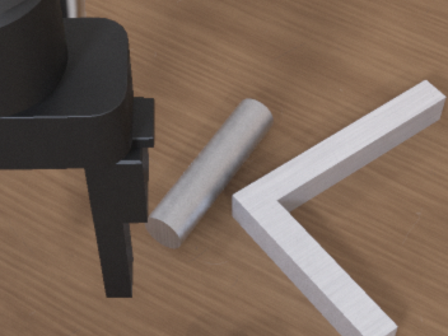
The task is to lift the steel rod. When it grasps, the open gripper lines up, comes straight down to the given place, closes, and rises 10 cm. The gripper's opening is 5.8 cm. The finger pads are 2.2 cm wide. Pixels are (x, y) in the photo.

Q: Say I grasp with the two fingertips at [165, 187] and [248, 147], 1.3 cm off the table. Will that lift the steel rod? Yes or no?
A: No
